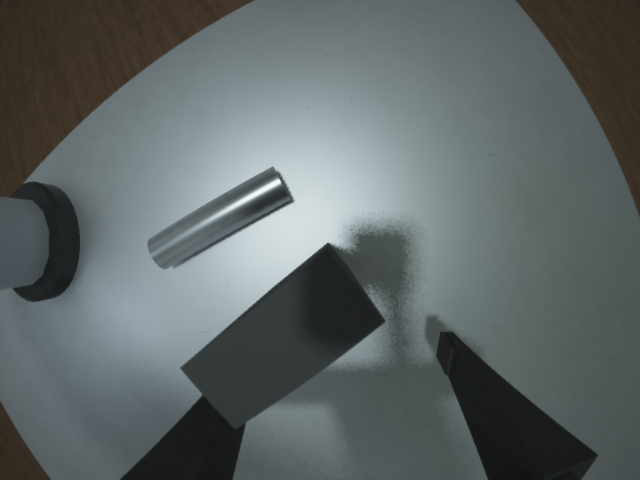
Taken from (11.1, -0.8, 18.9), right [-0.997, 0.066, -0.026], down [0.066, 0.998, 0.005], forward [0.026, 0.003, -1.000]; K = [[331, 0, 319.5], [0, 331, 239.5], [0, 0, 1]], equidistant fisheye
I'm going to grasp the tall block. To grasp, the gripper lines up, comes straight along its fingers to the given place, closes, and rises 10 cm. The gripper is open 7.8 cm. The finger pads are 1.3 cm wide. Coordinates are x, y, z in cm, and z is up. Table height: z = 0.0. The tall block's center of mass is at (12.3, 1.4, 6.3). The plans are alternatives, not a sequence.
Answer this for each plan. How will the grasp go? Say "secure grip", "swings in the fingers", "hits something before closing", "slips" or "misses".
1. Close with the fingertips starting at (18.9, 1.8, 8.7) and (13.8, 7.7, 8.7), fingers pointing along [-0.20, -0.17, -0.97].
misses
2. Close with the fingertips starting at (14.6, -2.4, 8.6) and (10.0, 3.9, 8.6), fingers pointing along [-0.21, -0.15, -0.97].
secure grip
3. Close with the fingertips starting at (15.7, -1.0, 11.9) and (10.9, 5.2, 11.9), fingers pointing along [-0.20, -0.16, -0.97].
secure grip
